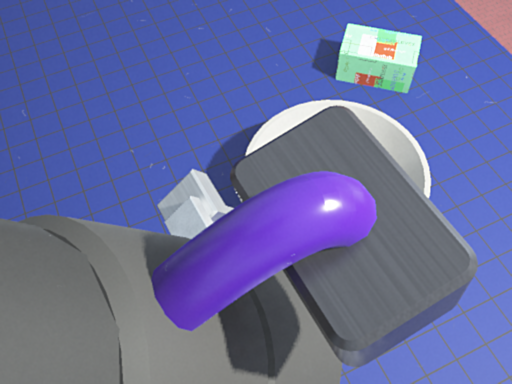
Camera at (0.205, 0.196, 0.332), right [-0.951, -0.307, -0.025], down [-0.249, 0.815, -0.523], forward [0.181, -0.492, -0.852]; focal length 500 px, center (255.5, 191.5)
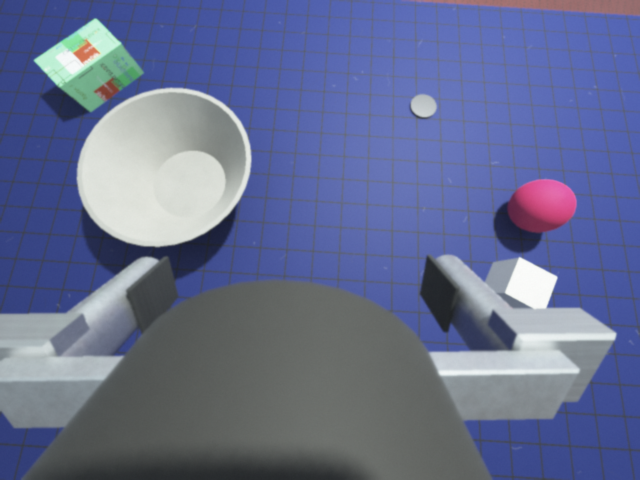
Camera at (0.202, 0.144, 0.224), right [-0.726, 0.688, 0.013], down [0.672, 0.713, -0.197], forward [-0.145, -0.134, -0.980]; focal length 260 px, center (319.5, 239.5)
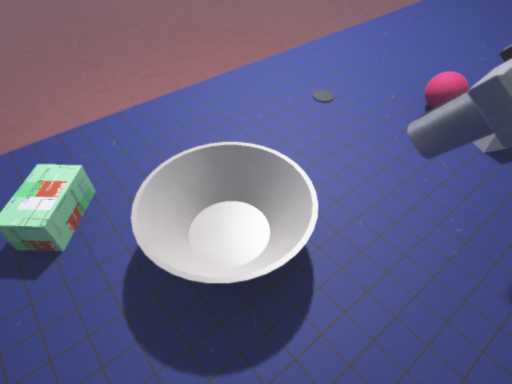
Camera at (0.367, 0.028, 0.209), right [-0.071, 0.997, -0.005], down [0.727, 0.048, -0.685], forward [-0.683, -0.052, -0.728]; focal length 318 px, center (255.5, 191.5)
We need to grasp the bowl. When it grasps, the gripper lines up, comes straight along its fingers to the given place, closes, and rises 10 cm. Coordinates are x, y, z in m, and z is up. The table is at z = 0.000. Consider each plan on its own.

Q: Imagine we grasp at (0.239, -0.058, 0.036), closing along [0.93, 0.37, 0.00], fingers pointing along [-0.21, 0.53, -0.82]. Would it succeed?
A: No

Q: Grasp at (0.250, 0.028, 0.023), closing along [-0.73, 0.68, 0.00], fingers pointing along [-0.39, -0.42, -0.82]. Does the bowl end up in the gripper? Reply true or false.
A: false
